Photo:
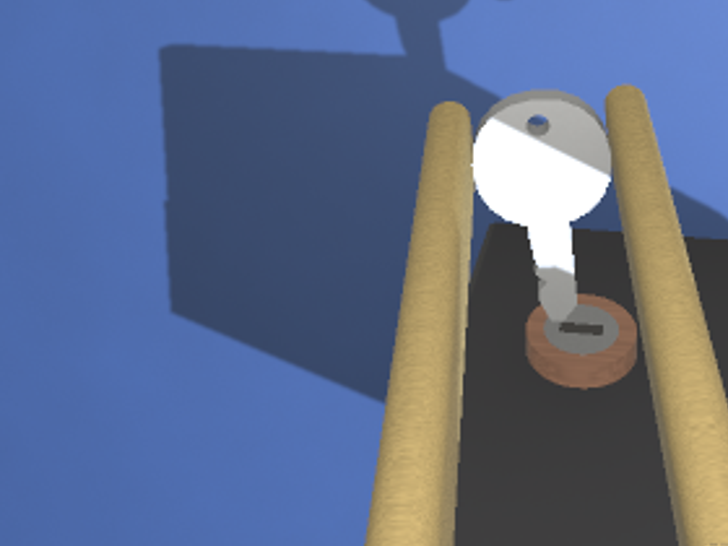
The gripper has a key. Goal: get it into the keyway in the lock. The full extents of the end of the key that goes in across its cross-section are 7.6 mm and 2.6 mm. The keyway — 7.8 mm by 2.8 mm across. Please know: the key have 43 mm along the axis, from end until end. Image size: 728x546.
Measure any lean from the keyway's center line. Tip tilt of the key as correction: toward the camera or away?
As correction, the tip should be tilted 4° toward the camera.
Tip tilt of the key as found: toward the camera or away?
As found, the tip is tilted 4° away from the camera.
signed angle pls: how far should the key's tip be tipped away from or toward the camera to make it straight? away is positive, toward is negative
-4°
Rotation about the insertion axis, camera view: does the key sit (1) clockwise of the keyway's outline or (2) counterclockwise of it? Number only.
2
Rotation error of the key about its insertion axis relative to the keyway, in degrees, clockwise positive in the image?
-9
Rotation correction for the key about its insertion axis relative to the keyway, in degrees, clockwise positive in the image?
+9
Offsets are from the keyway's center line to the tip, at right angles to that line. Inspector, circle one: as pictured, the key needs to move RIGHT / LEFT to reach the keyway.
Right
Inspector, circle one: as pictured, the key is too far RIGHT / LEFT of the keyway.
Left
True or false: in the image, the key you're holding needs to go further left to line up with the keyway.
False
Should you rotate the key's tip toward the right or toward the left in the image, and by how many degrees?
Toward the left, 5°
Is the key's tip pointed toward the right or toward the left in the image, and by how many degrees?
Toward the right, 5°
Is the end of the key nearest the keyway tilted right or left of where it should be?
right
